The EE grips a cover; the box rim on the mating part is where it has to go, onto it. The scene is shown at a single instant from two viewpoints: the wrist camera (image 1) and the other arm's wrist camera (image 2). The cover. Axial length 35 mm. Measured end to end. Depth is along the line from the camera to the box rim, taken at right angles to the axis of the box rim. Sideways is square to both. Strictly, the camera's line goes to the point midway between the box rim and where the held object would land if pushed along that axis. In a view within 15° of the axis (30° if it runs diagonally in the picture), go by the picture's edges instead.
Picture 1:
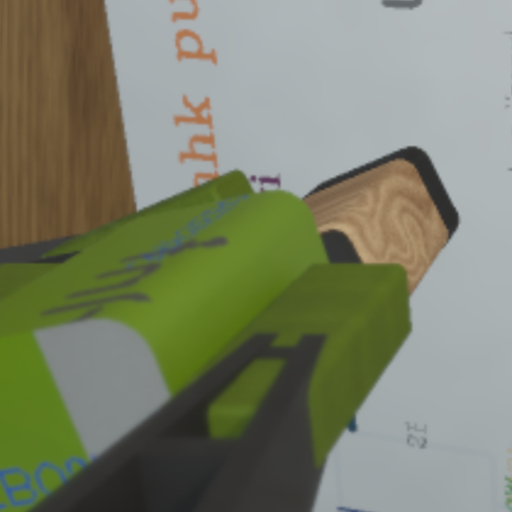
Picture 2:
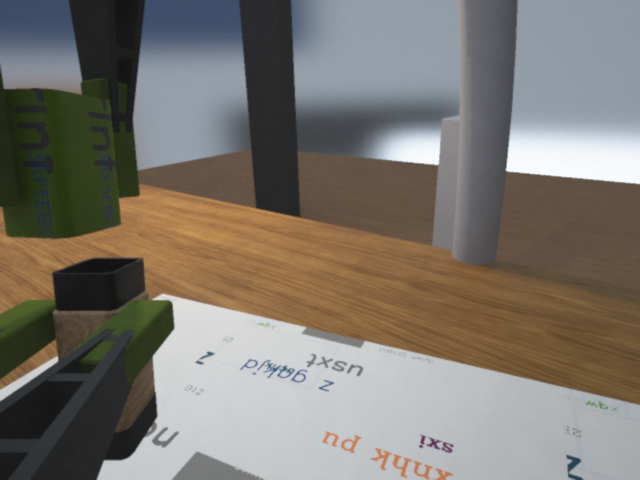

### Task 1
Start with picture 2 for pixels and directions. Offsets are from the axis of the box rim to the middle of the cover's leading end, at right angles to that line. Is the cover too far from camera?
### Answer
Yes
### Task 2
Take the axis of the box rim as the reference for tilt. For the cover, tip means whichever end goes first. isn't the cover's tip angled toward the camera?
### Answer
no
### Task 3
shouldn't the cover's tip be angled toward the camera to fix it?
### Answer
yes
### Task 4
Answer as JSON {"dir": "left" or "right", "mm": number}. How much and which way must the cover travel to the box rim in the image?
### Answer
{"dir": "right", "mm": 7}
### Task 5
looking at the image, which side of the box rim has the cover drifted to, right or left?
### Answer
left
